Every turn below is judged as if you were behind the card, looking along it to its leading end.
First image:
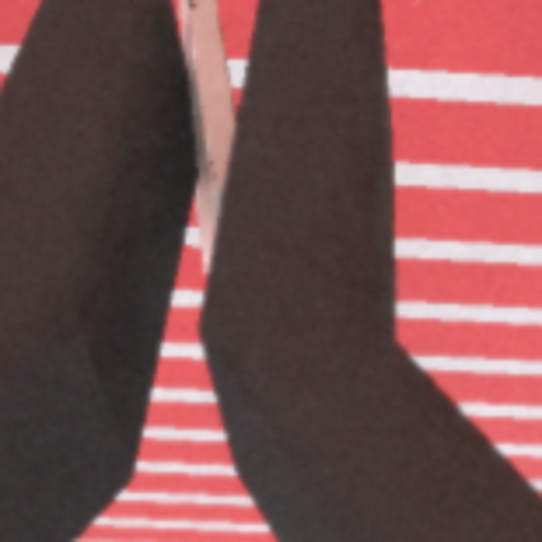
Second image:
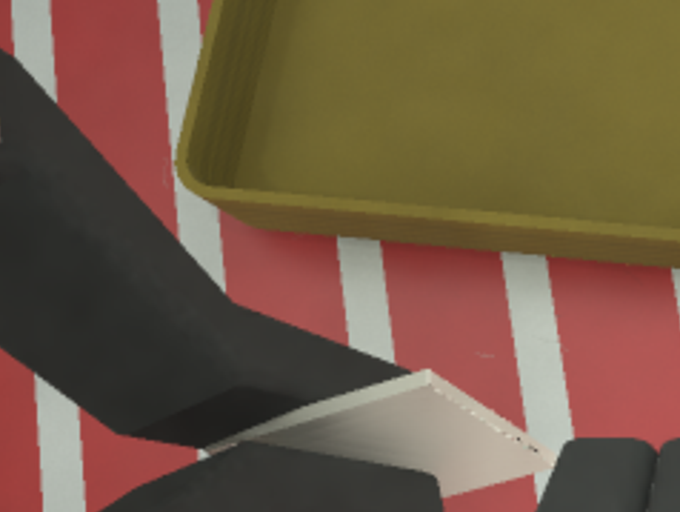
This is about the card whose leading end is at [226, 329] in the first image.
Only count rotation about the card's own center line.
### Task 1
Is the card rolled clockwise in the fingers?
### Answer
No
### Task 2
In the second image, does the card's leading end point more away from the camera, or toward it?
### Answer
Toward
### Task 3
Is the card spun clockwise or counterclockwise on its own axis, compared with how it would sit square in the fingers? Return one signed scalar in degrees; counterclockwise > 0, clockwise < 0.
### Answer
15
